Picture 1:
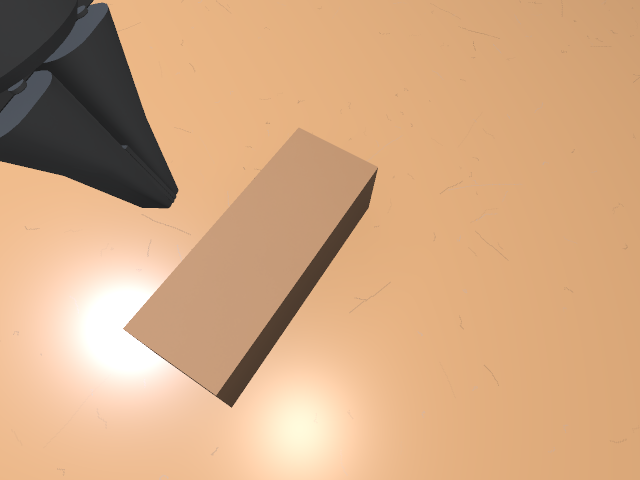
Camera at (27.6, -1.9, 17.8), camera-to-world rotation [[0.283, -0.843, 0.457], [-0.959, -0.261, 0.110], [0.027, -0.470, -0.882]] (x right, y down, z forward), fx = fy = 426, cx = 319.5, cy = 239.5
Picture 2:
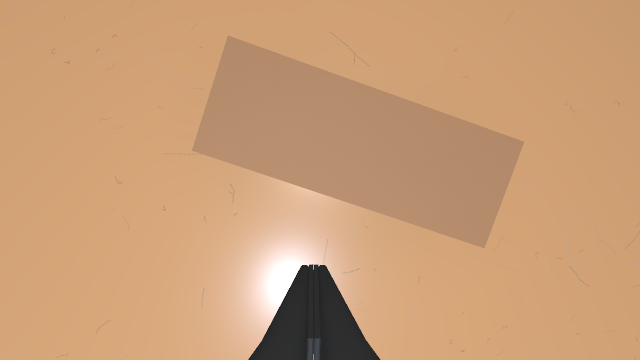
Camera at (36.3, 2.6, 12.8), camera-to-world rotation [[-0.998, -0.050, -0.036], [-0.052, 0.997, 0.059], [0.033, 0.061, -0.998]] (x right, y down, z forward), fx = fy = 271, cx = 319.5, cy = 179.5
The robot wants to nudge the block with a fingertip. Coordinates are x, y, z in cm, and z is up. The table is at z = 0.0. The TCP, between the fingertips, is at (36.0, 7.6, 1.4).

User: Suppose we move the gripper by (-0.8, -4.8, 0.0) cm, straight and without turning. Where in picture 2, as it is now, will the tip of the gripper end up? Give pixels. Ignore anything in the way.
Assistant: (339, 168)

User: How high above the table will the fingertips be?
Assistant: 1.4 cm

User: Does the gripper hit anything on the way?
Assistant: Yes.

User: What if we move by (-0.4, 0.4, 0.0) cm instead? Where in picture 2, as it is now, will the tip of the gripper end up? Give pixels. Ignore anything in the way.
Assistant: (321, 288)
